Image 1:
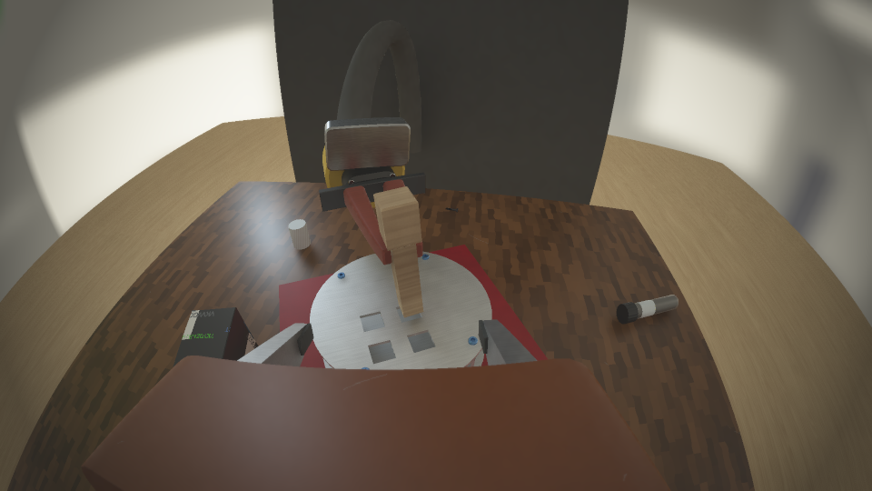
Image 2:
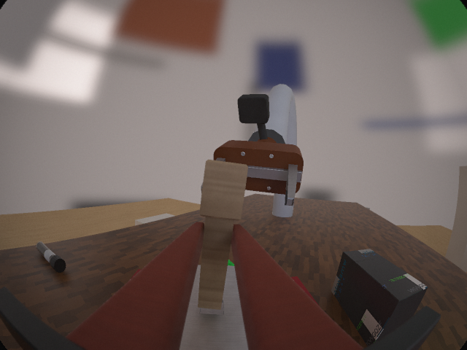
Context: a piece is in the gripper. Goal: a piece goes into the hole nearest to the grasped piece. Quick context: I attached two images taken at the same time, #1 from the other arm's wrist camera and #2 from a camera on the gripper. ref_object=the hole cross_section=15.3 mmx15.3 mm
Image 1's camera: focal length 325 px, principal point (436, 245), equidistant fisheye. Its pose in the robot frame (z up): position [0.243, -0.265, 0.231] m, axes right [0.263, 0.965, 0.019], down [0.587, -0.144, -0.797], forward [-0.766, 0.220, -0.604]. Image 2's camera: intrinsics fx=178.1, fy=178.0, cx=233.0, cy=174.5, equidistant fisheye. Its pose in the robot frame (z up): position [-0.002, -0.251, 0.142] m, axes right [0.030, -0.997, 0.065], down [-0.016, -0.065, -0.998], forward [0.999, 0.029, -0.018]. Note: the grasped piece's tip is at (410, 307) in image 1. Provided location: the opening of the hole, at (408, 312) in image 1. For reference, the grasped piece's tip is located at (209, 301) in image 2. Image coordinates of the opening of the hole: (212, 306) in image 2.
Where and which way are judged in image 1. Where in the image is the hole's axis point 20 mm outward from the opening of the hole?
(407, 292)

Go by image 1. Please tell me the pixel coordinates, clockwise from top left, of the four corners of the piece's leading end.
(398, 303), (417, 298), (423, 311), (404, 317)

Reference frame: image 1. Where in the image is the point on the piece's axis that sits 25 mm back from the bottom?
(406, 282)

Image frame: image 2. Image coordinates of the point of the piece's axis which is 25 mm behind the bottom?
(213, 272)

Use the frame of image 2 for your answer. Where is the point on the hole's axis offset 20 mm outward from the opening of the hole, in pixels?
(212, 284)

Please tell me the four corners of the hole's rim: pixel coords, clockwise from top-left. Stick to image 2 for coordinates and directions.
(201, 298), (223, 300), (223, 314), (199, 313)

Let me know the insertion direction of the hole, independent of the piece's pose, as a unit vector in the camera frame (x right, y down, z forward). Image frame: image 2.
[-0.06, 1.00, 0.02]

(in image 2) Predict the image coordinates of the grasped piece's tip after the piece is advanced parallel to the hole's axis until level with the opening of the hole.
(209, 306)

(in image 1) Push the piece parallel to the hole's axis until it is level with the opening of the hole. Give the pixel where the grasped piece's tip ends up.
(411, 311)

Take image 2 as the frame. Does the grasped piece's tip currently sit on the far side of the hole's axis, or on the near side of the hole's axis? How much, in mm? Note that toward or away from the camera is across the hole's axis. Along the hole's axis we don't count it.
0.3 mm to the far side

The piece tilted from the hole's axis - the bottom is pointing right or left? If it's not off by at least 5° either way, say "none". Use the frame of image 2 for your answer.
none

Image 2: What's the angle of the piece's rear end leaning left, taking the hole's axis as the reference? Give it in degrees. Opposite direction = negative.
-4
